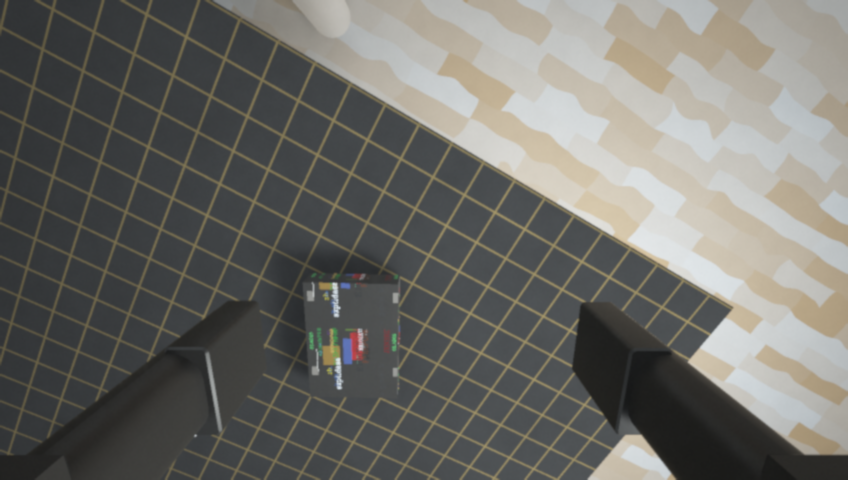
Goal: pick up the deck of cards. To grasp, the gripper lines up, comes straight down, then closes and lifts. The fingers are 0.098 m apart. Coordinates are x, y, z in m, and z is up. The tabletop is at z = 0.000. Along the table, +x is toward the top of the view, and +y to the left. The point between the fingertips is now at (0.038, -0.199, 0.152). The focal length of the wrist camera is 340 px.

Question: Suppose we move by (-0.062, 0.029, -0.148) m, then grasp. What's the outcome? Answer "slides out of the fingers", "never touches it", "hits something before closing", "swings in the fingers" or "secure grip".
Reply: hits something before closing

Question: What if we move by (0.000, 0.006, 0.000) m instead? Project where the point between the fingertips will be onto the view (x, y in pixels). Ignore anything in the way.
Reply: (399, 336)

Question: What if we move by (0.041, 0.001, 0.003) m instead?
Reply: (415, 208)

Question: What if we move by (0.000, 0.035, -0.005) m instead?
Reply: (314, 329)
